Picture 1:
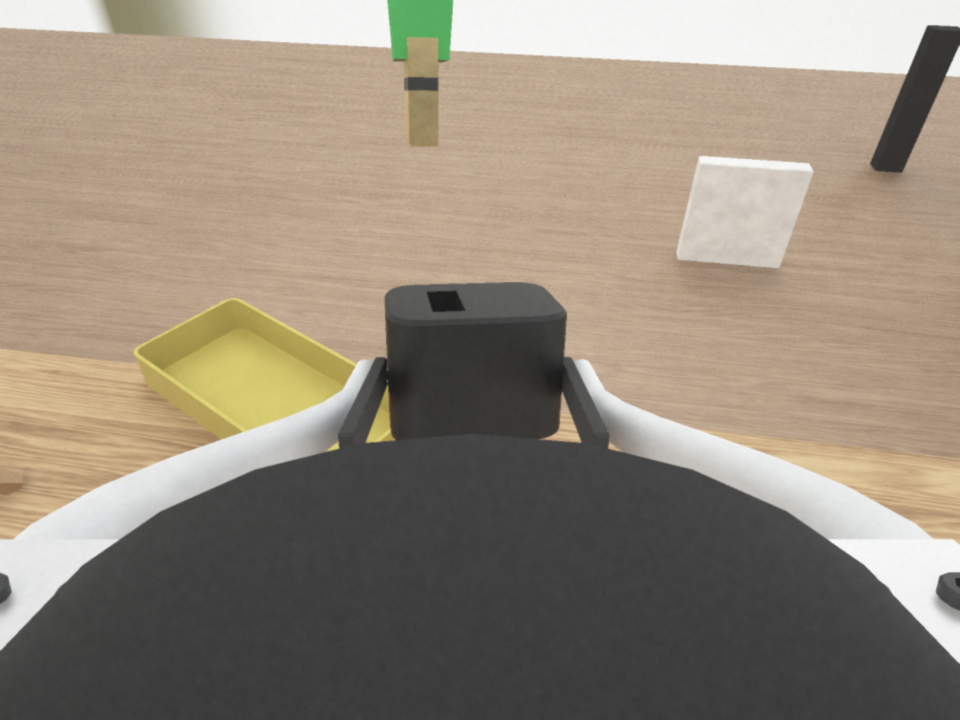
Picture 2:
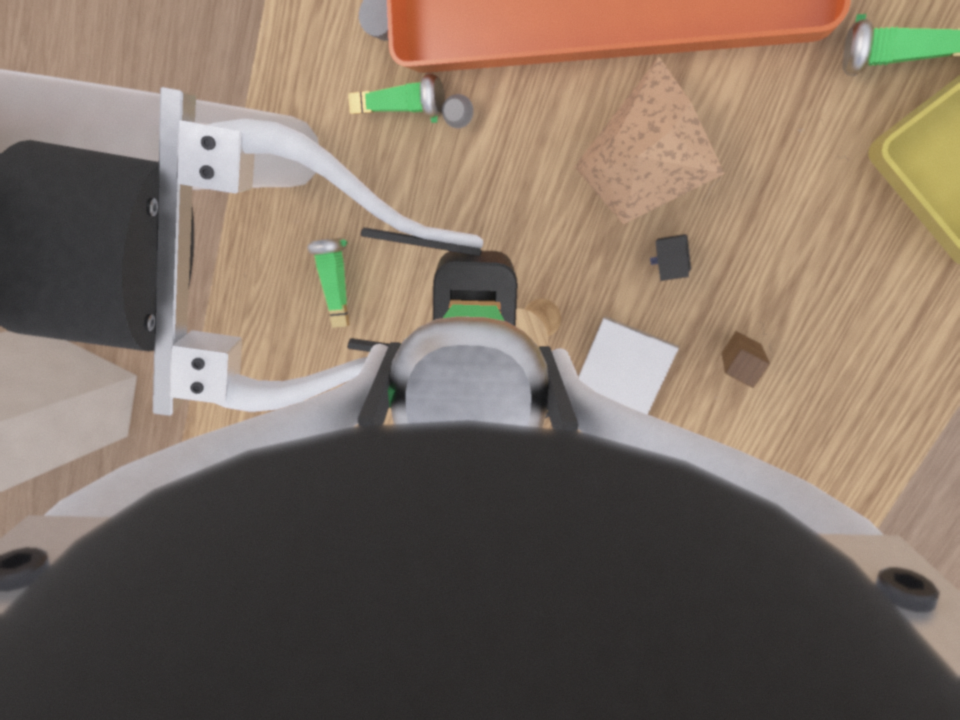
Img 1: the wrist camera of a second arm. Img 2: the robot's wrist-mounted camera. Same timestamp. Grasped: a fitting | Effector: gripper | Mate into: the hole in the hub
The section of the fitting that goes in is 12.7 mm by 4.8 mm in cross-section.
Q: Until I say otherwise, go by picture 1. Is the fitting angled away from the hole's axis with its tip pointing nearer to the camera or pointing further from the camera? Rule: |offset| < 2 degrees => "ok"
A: ok
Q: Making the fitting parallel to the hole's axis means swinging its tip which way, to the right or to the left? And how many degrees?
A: 0 degrees
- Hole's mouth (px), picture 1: x=445, y=300
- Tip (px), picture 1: x=421, y=143
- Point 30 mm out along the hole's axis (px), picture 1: x=444, y=132
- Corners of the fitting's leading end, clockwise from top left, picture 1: x=406, y=141, x=431, y=141, x=437, y=146, x=410, y=146
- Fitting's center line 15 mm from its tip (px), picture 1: x=419, y=47
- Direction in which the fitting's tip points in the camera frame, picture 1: [-0.02, 0.92, 0.39]
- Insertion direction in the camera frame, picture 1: [-0.01, 0.93, 0.37]
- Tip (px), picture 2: x=475, y=309
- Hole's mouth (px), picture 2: x=473, y=300
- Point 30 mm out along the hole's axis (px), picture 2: x=472, y=326
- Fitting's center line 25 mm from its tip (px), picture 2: x=473, y=336
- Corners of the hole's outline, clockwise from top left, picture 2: x=450, y=289, x=496, y=290, x=495, y=310, x=449, y=309
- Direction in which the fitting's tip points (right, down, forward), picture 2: [0.02, -0.32, 0.95]
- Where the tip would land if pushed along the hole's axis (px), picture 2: x=475, y=287
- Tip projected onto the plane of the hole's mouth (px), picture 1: x=424, y=300
